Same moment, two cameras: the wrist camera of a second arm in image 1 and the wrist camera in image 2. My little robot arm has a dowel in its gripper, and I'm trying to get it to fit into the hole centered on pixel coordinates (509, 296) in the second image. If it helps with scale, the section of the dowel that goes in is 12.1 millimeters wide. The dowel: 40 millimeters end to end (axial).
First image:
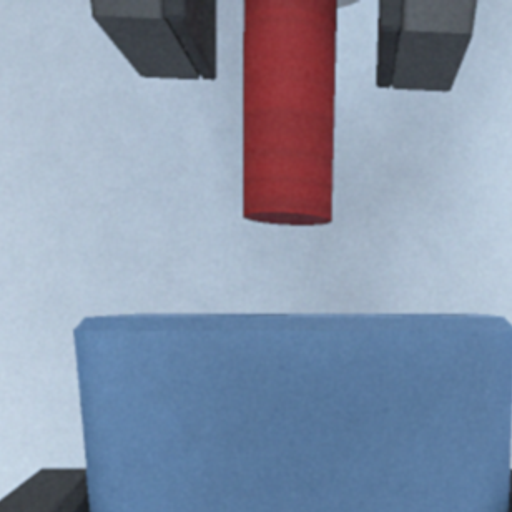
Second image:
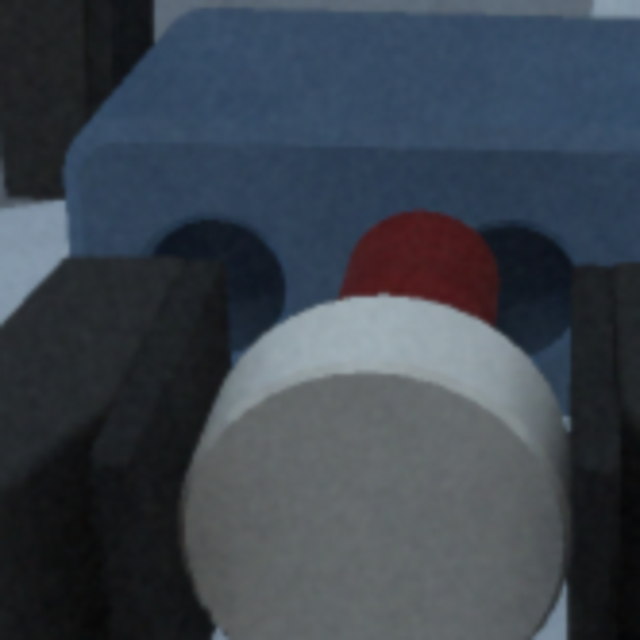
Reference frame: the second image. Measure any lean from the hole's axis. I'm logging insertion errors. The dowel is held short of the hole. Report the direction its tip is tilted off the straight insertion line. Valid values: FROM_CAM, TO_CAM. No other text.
TO_CAM
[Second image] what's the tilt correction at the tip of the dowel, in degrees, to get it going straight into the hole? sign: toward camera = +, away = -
-3.0°
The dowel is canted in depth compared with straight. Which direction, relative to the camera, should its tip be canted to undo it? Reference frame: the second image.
Away from the camera
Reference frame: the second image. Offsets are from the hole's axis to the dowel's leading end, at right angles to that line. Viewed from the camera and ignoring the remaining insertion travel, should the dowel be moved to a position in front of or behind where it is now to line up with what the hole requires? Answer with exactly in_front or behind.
behind
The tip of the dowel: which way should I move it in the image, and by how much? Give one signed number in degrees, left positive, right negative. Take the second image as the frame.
2.1°
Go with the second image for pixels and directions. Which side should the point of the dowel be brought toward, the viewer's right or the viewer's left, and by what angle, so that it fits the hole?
The viewer's left, 2.1°
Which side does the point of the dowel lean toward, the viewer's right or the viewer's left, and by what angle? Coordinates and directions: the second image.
The viewer's right, 2.1°
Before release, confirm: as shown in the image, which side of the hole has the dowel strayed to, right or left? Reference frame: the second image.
Left
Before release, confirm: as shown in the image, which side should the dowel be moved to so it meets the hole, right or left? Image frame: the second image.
Right
